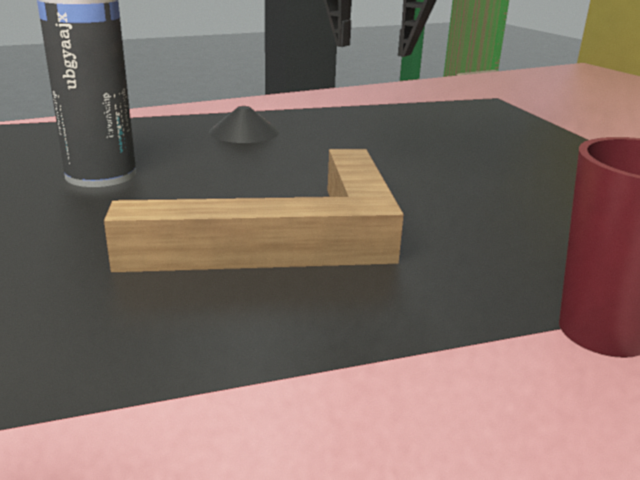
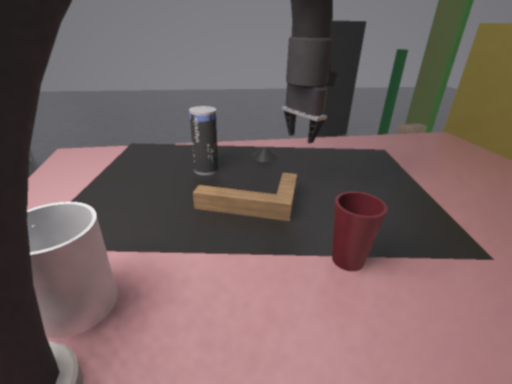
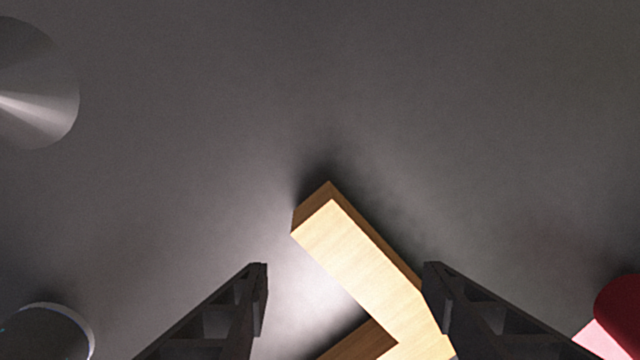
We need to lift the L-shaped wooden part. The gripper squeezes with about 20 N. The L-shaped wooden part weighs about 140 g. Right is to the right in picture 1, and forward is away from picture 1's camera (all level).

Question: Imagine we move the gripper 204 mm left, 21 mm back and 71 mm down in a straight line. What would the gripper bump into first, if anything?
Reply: The can
